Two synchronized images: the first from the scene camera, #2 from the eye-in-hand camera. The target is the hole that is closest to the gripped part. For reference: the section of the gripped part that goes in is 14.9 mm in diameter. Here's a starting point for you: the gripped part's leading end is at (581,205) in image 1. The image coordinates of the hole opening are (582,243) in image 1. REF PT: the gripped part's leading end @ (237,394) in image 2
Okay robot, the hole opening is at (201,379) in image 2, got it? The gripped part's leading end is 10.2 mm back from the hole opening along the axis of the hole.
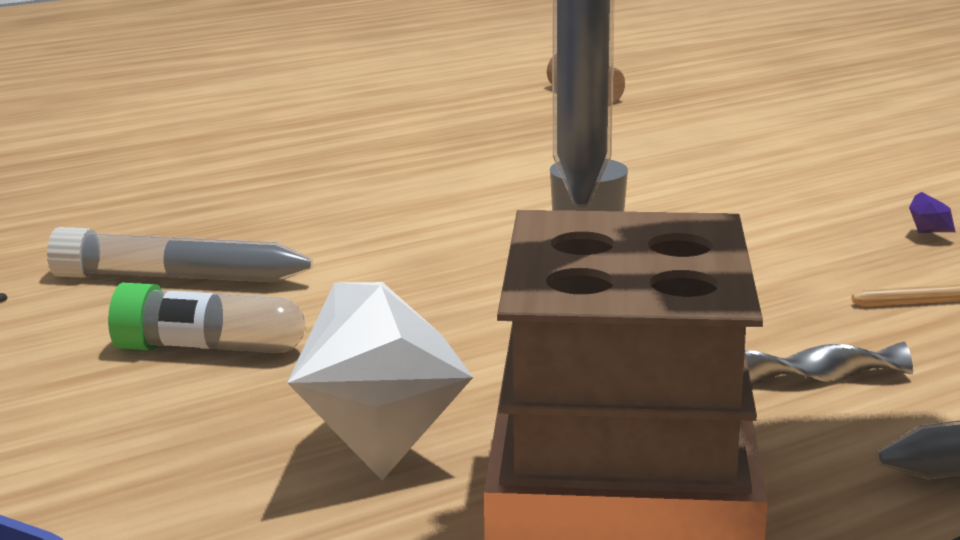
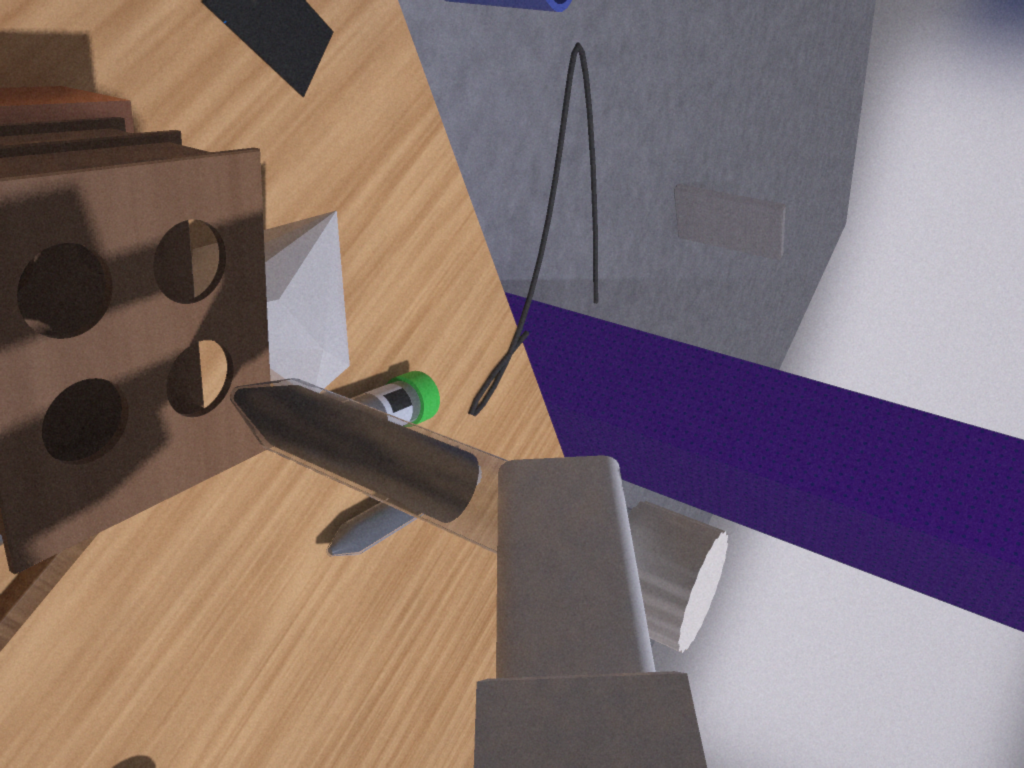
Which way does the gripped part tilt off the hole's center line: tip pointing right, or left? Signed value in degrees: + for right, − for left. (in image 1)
0
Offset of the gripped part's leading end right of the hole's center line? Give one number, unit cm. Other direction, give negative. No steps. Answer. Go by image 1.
-0.05
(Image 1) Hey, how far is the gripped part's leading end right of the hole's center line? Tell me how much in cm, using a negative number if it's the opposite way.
-0.05
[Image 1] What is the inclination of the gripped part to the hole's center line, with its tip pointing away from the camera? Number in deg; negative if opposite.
0
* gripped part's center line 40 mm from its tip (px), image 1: (583,51)
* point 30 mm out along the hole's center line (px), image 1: (584,131)
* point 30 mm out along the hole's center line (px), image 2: (307,424)
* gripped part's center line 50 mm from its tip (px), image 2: (436,478)
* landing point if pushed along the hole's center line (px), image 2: (203,380)
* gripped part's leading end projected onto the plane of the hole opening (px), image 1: (580,242)
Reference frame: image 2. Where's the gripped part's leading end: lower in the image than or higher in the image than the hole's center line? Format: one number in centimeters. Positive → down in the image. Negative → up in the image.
0.00
